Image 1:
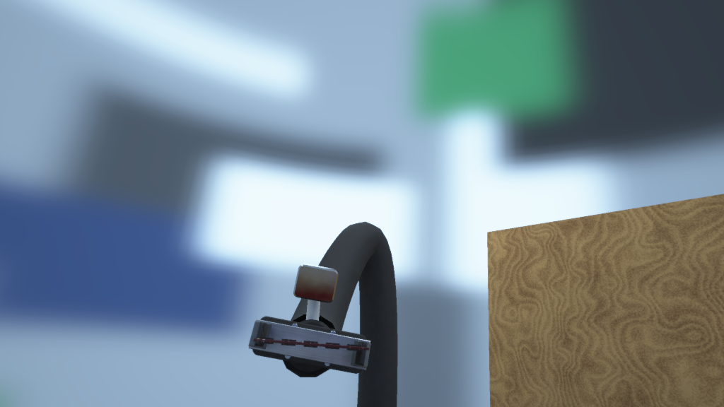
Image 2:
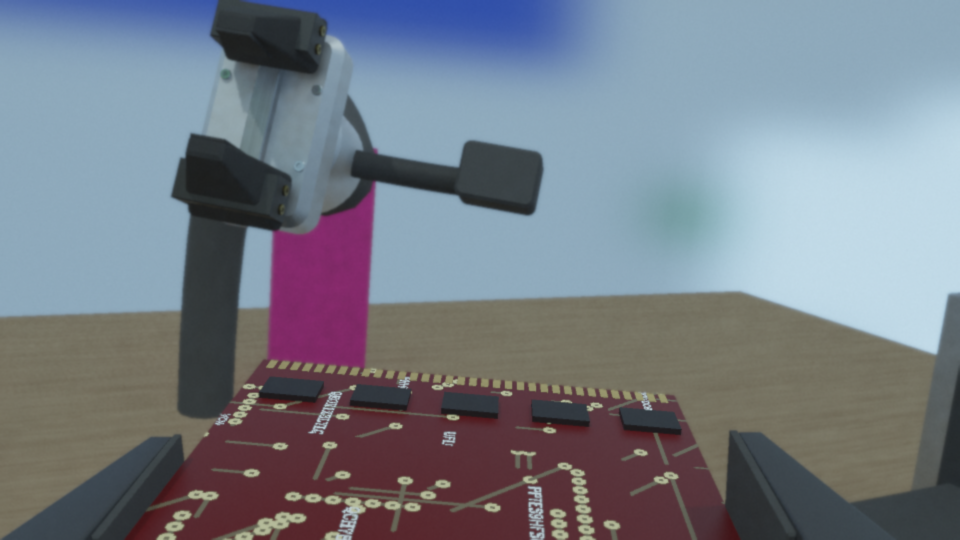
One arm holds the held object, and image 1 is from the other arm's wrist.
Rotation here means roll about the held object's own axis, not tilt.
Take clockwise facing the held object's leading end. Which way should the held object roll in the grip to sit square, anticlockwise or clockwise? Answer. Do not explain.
Clockwise

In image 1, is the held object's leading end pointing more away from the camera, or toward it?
Toward

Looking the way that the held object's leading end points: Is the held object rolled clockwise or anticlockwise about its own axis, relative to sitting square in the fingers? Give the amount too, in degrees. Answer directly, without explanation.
Clockwise, 6°
